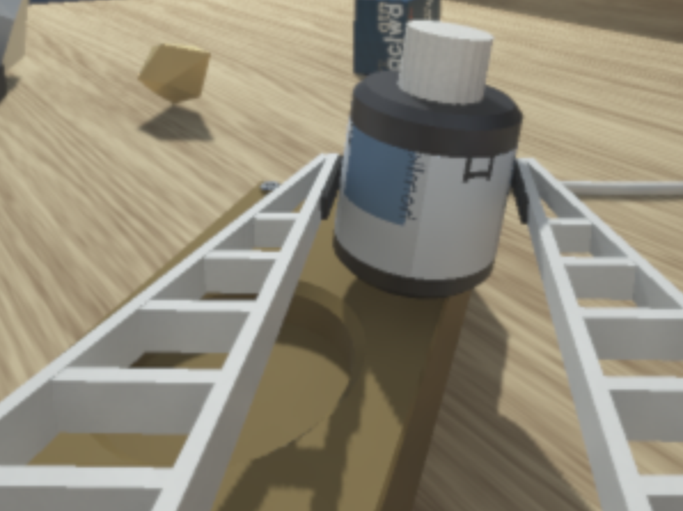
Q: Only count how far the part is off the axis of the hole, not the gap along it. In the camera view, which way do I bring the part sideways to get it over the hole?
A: To the left
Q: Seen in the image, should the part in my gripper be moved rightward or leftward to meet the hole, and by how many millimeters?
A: Leftward, 33.2 mm
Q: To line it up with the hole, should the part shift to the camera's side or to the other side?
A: the camera's side
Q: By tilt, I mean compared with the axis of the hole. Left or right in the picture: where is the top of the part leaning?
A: Right
